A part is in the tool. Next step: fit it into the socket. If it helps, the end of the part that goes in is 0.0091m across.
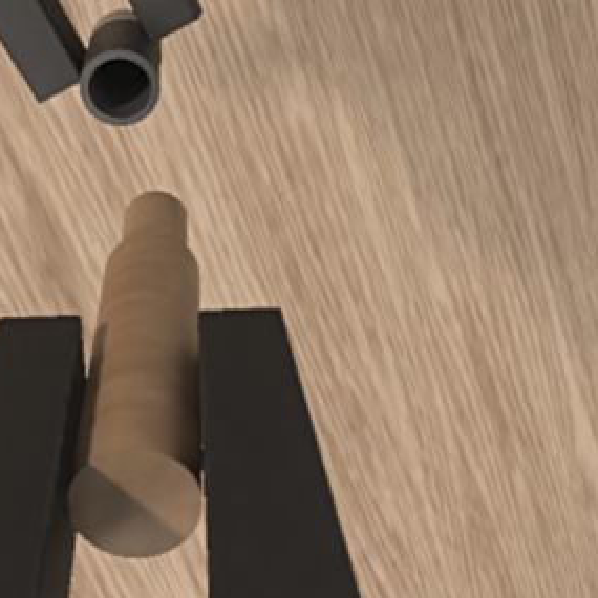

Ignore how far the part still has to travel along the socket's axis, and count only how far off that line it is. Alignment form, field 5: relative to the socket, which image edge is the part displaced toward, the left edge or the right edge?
Right edge
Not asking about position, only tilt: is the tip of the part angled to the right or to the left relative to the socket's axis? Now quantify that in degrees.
Right, 1°
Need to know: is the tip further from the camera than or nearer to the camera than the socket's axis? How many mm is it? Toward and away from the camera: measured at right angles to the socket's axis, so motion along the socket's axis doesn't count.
Further, 9.8 mm
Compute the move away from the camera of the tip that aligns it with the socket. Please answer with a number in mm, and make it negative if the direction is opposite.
-9.8
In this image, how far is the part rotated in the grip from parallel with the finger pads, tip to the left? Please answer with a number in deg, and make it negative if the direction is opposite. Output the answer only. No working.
-1
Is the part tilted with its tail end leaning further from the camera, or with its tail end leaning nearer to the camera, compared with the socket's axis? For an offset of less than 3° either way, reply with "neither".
neither
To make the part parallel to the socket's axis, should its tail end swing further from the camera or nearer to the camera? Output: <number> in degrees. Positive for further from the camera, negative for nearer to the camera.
1
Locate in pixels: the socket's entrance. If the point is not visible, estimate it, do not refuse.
(119, 88)
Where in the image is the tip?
(156, 218)
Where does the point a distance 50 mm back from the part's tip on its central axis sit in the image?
(140, 431)
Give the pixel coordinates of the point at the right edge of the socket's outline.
(151, 90)
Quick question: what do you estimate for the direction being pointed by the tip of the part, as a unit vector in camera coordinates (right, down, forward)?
[0.00, -0.37, 0.93]
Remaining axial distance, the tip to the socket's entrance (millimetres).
26.4 mm
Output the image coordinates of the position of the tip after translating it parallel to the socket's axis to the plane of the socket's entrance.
(158, 147)
